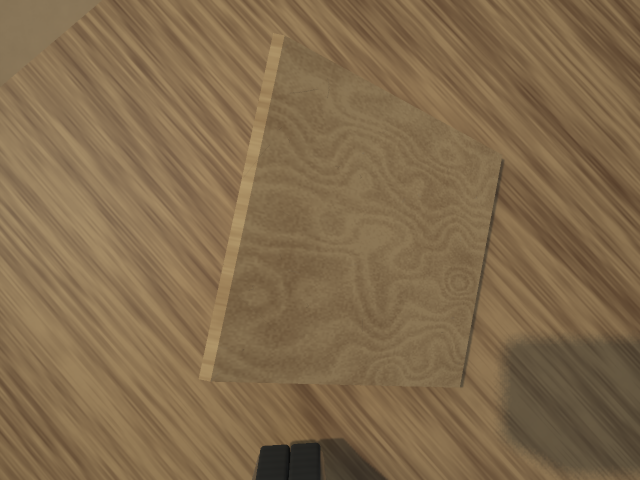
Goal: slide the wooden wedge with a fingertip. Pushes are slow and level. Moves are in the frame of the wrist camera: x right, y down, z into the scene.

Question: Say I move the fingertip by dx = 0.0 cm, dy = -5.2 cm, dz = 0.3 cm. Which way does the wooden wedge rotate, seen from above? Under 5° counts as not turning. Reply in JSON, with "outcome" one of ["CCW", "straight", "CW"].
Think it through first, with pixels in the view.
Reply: The push goes from [292, 472] to [293, 251].
In the view, it goes mostly up.
The center of mass is at [343, 237].
The push's line passes left of the center of mass.
Pushing up, left of the center of mass, turns it clockwise.
Answer: {"outcome": "CW"}
